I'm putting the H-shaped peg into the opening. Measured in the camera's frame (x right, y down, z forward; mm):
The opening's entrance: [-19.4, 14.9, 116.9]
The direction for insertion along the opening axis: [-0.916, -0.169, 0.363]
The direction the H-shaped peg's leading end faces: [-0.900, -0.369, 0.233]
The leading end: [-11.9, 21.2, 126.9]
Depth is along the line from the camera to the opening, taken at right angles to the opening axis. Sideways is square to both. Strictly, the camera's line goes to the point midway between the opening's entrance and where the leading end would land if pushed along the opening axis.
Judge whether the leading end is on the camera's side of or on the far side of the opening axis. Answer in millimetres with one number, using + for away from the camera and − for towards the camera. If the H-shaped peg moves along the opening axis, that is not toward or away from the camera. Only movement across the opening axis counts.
+13.1
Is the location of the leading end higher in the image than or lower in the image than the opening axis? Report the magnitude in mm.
2.4 mm lower
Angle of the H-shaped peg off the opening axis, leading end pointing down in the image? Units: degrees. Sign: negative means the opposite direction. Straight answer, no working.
-10
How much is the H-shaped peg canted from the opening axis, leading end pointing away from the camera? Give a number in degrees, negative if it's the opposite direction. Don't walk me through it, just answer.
-10
